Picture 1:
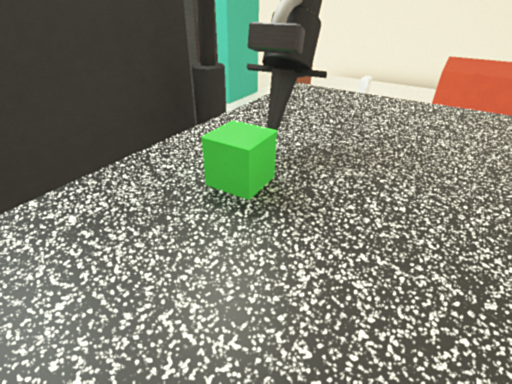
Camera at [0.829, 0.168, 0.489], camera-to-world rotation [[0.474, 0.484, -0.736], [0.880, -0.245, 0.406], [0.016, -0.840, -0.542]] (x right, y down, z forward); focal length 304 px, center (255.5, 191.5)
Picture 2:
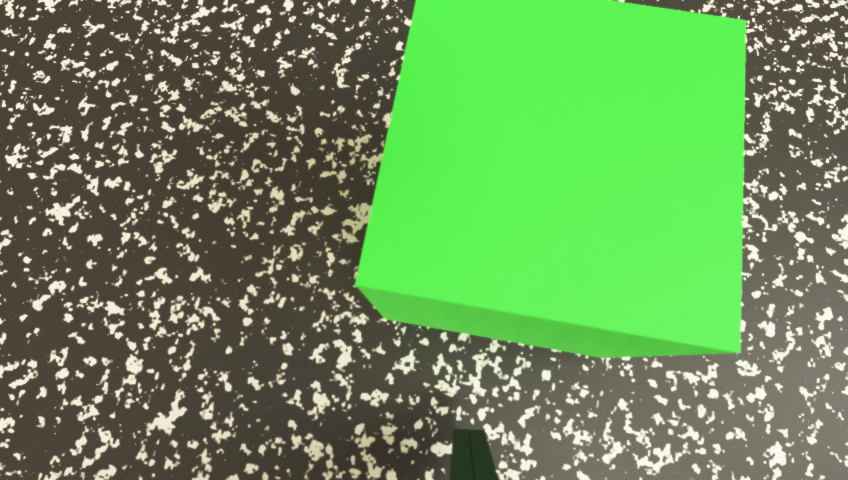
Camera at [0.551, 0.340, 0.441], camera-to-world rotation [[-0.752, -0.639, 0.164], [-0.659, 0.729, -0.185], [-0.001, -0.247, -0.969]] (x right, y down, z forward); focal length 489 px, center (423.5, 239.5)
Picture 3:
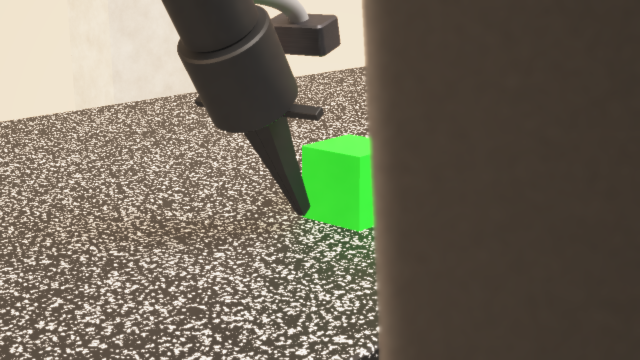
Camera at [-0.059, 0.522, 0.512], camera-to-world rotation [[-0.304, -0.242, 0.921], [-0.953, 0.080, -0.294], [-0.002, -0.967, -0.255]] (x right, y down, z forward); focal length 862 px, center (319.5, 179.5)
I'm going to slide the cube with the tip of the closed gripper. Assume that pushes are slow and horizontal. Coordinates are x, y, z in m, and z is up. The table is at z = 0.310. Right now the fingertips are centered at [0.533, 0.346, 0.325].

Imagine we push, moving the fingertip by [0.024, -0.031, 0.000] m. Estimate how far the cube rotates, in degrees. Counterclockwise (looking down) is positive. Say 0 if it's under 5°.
-9
